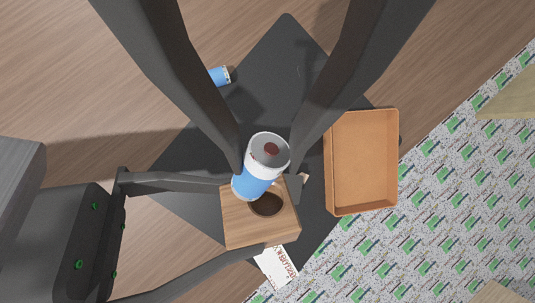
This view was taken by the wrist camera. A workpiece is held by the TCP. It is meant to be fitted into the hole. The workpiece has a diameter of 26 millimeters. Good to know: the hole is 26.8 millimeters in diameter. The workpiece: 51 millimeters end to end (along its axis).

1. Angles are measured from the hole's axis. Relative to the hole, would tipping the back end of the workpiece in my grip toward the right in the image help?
No
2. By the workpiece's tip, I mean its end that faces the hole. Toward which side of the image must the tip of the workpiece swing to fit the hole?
Right
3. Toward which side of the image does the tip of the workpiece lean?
Left
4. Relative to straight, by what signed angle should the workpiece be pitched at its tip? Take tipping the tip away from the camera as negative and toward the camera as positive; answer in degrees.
+5°
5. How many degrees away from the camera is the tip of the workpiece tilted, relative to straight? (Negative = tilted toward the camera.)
5°
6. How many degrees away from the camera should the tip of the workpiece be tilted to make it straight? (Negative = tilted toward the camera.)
-5°
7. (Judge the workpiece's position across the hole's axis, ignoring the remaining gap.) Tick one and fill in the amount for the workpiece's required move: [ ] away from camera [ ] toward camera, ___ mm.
Toward camera, 9 mm
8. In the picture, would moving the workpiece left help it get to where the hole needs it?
No
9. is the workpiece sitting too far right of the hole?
no
